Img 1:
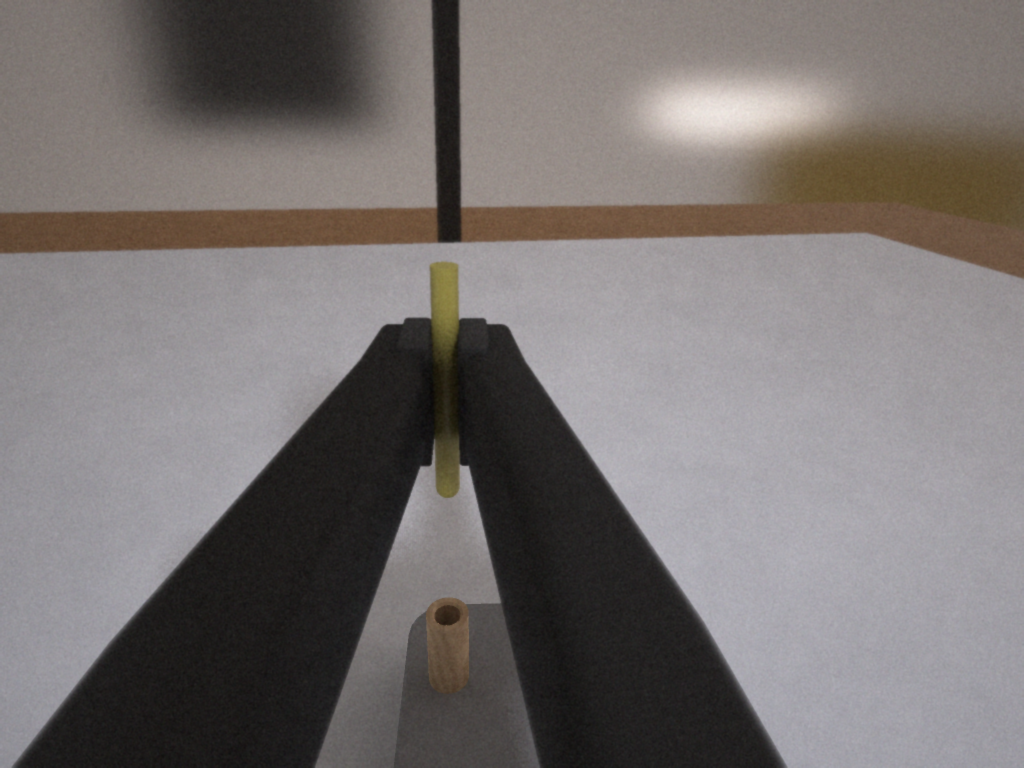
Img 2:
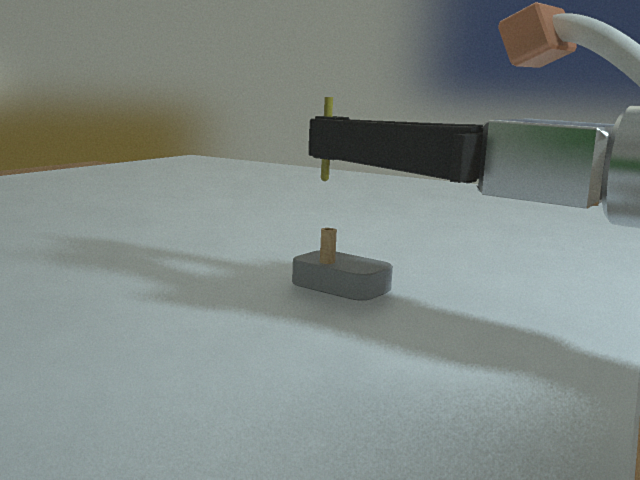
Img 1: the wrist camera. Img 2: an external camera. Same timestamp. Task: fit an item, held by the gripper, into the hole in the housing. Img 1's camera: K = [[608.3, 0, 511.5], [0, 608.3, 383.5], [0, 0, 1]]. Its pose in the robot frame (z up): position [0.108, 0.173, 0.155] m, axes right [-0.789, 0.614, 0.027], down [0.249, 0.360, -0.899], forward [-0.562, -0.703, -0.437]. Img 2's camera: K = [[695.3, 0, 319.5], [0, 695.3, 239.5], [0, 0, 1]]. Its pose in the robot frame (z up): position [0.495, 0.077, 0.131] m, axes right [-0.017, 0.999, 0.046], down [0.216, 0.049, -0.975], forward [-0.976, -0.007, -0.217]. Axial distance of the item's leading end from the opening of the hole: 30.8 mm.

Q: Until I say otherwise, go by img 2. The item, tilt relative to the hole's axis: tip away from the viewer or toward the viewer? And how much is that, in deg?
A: 0°

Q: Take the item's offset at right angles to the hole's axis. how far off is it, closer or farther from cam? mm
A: farther, 3.6 mm

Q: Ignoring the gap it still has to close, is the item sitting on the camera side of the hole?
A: No
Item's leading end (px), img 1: [448, 495]
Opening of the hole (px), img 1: [447, 613]
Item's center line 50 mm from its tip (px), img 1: [444, 283]
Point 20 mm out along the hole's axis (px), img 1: [445, 549]
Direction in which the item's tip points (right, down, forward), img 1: [-0.03, 0.90, 0.44]
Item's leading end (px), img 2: [324, 181]
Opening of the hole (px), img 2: [329, 229]
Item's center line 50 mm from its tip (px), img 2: [328, 102]
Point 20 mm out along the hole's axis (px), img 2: [330, 199]
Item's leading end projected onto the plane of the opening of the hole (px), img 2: [322, 227]
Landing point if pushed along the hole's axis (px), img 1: [450, 595]
